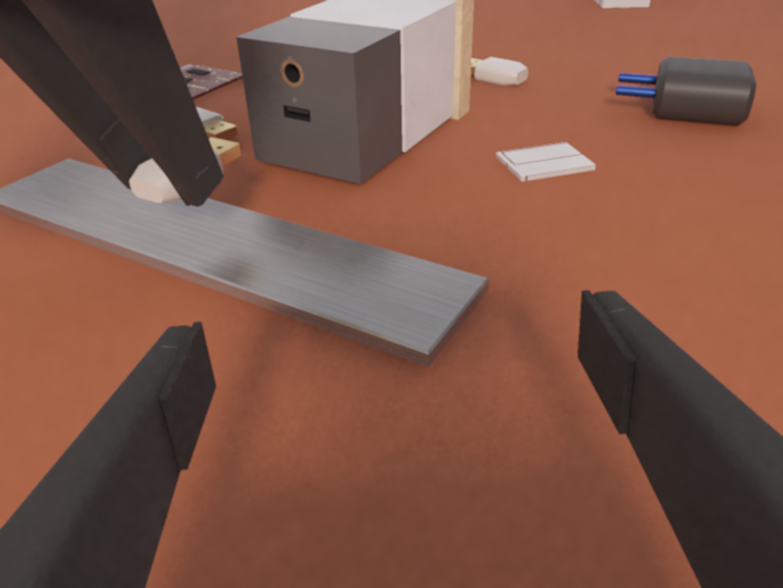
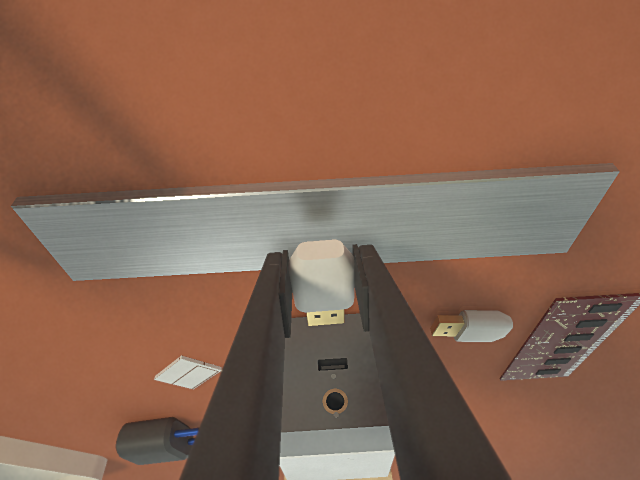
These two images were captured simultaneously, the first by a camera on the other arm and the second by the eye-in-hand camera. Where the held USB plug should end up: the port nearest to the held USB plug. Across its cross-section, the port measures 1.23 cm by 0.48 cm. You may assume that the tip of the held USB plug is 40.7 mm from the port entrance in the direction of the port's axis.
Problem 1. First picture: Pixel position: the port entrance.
(296, 113)

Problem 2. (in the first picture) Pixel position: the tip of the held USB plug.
(226, 146)

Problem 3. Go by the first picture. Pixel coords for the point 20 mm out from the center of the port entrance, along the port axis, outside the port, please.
(263, 132)

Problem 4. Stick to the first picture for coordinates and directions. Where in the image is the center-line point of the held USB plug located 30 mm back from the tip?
(159, 182)

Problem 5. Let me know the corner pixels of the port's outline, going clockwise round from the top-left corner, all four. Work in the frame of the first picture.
(282, 104), (309, 109), (311, 122), (284, 117)

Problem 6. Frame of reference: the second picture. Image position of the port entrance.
(332, 364)

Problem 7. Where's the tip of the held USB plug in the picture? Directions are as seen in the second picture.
(325, 318)

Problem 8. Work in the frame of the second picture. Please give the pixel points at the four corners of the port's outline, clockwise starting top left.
(317, 359), (347, 357), (348, 368), (318, 370)

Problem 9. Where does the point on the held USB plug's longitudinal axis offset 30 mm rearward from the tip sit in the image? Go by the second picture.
(321, 262)

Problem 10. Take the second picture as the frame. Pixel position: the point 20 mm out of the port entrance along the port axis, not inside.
(331, 341)

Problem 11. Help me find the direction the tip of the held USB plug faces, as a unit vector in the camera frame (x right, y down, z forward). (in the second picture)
[0.05, 0.67, 0.74]

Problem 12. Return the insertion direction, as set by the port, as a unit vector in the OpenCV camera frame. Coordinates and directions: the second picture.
[0.05, 0.67, 0.74]

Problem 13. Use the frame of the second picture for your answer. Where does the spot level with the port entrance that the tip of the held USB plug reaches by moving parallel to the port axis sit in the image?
(330, 370)

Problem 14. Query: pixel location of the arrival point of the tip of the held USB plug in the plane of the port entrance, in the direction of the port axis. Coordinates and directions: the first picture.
(298, 106)

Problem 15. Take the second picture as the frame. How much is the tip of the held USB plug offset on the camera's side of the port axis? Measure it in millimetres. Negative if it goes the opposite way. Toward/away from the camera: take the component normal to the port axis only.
2.7

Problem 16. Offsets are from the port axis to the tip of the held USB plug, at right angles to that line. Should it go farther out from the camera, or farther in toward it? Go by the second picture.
Farther out from the camera, 2.7 mm.

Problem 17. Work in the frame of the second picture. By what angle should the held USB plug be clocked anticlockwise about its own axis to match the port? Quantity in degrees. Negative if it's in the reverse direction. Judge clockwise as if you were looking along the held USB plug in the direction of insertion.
-1
